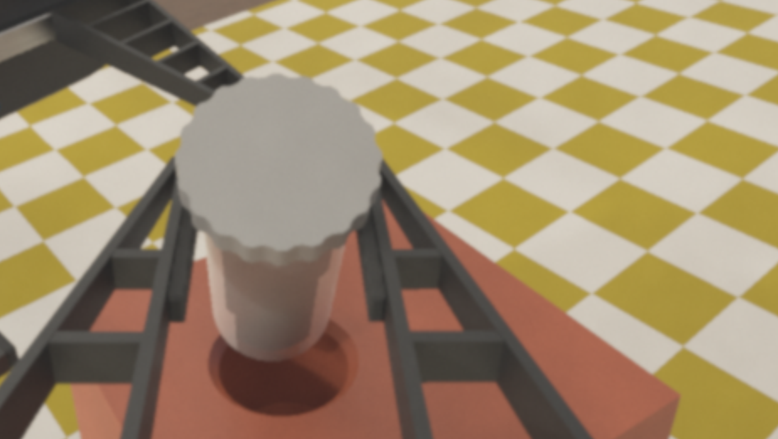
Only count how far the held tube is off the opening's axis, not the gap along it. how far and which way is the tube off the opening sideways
2 mm left
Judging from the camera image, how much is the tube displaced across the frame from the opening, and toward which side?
2 mm toward the left
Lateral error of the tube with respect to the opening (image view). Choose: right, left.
Left
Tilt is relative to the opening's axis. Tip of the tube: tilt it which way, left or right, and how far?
2° to the right
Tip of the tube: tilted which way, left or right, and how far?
2° to the left
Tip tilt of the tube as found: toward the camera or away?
As found, the tip is tilted 29° away from the camera.
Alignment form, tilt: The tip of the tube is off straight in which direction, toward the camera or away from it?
The tip is off straight by 29° away from the camera.
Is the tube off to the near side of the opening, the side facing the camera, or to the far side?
far
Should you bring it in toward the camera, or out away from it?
In toward the camera
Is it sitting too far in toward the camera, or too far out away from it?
Too far out away from it
